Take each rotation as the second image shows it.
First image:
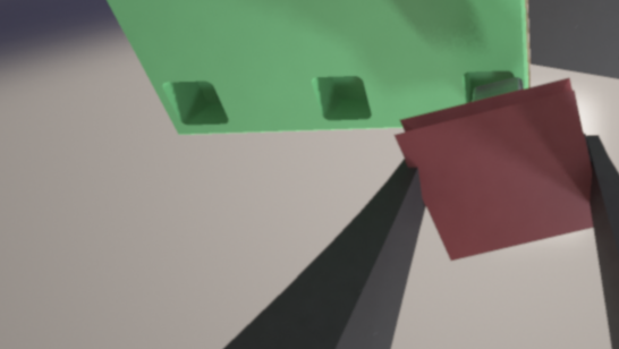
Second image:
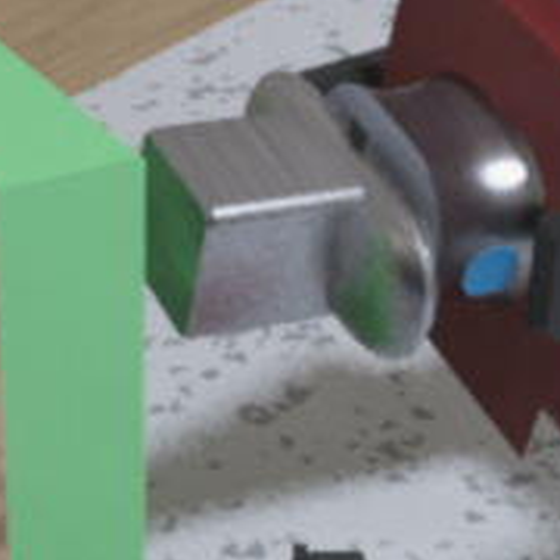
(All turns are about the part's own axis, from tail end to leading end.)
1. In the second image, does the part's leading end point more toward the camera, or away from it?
toward
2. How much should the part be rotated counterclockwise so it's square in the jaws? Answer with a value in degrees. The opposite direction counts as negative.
+14
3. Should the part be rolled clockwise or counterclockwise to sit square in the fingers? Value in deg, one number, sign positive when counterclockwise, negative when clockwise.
+14
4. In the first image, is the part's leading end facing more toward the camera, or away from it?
away
